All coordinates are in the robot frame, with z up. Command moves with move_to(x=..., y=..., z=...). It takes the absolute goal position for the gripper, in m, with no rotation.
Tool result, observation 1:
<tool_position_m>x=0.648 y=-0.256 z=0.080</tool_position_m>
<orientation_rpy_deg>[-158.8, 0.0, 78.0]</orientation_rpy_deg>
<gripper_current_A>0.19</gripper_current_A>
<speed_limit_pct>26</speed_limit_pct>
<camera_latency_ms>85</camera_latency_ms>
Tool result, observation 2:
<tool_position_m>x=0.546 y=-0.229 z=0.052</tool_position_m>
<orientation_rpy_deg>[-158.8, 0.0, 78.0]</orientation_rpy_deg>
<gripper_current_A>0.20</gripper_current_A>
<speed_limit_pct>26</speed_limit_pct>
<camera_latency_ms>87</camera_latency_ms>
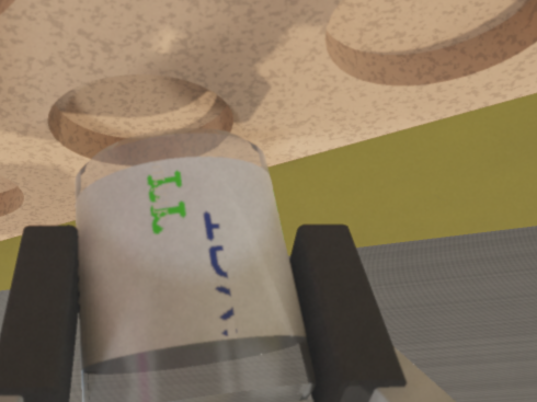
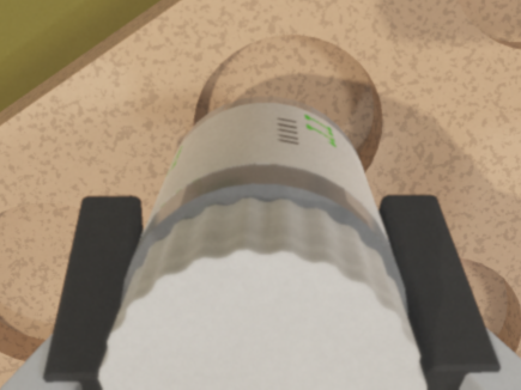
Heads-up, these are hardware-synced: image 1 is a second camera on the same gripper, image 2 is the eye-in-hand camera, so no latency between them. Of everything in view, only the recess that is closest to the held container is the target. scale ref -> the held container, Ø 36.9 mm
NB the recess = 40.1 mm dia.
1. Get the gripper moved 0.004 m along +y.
move_to(x=0.546, y=-0.225, z=0.052)
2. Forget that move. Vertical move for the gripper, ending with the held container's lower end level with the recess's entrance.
move_to(x=0.546, y=-0.229, z=0.039)
